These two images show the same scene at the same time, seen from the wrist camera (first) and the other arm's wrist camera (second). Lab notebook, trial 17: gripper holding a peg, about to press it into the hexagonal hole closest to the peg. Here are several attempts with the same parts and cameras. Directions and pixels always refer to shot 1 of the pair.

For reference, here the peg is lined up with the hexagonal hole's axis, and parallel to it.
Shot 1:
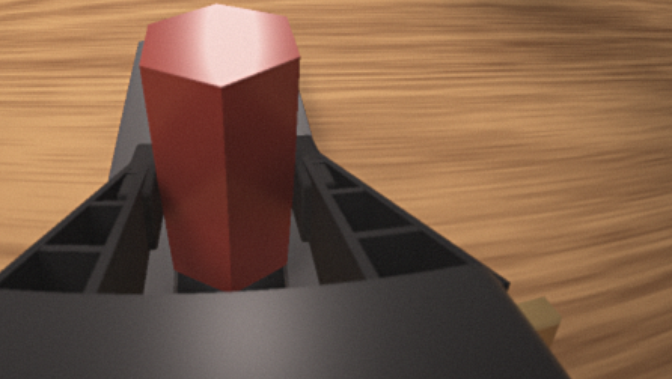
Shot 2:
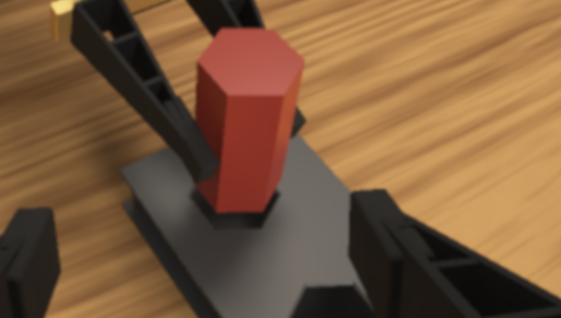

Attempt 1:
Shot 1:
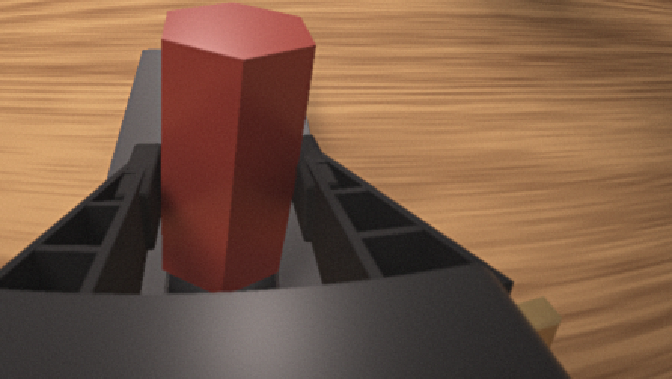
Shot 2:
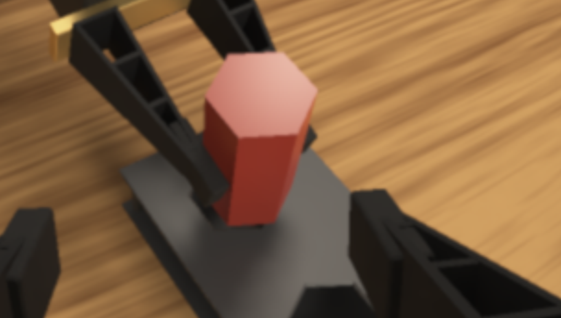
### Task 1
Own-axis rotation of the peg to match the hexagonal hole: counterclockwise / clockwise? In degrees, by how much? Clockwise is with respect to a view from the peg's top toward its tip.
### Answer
Clockwise, 2 deg
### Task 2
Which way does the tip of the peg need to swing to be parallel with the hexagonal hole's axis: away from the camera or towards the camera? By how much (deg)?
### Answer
Away, 6 deg
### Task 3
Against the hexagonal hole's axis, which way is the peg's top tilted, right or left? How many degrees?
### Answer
Right, 6 deg
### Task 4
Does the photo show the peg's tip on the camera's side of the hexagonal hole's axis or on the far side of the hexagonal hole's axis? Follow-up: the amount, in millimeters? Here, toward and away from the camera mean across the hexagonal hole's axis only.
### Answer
Far side, 6.8 mm
